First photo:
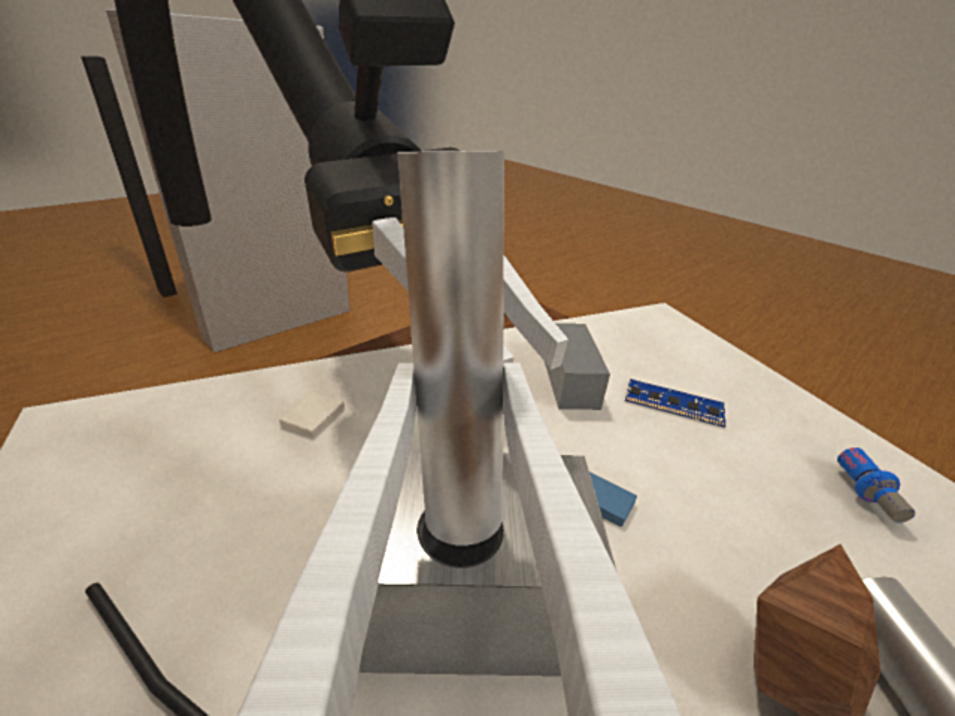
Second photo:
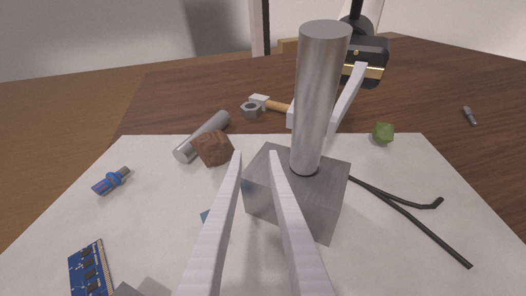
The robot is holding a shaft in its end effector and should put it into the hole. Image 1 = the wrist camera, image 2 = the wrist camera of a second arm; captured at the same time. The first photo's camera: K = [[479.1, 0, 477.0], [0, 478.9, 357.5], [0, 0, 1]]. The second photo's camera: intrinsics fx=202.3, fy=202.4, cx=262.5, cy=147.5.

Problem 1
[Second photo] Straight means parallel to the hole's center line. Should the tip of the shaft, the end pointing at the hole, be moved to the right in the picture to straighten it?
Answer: Yes
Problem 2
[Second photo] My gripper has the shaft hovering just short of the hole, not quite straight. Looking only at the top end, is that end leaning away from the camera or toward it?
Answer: Toward the camera.
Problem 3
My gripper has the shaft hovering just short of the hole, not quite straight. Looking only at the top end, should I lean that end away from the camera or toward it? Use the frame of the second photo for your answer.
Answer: Away from the camera.
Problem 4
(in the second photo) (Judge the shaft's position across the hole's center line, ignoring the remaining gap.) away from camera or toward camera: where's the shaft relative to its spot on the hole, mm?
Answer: toward camera, 1.7 mm
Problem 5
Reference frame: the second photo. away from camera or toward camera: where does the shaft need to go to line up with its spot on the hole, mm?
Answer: away from camera, 1.7 mm
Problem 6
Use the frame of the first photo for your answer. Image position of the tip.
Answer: (463, 516)
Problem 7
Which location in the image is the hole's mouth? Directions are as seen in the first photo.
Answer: (460, 528)
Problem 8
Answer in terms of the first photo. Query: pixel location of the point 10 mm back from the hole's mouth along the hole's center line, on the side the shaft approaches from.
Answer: (461, 510)
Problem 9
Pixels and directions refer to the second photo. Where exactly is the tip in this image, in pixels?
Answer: (303, 163)
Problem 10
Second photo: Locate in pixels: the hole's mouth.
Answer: (305, 165)
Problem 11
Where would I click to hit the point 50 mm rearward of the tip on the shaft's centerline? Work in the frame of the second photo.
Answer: (309, 128)
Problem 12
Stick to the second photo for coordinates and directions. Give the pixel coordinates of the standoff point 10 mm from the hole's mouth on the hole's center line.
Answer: (305, 158)
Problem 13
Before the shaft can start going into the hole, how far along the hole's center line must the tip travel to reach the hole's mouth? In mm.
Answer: 4.7 mm
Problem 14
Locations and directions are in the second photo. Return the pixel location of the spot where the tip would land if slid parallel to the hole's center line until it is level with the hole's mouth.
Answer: (303, 166)
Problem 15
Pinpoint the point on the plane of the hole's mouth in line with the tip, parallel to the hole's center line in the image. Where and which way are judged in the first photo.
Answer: (463, 524)
